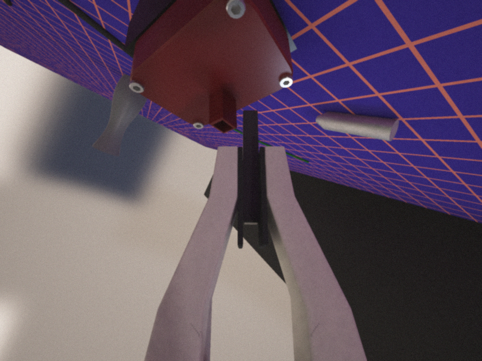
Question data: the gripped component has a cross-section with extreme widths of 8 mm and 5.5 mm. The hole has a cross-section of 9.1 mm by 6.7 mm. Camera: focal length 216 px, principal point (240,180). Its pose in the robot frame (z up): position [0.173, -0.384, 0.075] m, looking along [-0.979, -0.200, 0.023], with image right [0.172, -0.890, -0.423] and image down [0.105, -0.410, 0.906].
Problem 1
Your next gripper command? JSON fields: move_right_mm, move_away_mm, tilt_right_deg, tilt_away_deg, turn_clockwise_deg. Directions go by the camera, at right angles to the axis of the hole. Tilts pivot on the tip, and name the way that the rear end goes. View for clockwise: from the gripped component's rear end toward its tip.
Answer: {"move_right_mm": -12.1, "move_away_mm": 24.9, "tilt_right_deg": 3, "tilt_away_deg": -3, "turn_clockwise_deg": -35}

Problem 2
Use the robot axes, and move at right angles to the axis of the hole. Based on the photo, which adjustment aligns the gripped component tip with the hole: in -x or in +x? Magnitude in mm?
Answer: 24.0 mm -x

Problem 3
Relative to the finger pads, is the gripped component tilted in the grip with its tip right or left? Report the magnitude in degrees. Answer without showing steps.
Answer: 0 degrees

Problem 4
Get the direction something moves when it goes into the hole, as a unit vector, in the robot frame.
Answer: [-0.43, 0.36, -0.83]

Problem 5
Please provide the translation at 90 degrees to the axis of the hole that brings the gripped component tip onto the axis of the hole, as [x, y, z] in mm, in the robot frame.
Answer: [-24.0, 2.7, 13.5]

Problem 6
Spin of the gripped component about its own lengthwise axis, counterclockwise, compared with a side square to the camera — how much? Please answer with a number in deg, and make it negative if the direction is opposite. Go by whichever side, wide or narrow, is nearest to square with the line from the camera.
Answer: -3
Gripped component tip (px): (249,115)
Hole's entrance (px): (223,126)
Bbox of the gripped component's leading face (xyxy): [244, 110, 256, 120]
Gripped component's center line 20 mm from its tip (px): (250,163)
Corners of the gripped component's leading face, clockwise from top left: (244,110), (256,110), (255,120), (244,120)
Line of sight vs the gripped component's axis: 57 degrees
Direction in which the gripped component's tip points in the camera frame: [0.00, -0.96, 0.28]
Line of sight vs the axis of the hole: 57 degrees
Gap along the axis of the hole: 11.7 mm
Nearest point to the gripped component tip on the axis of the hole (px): (223,146)
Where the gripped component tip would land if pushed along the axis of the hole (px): (248,91)
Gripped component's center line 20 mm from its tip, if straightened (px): (252,161)
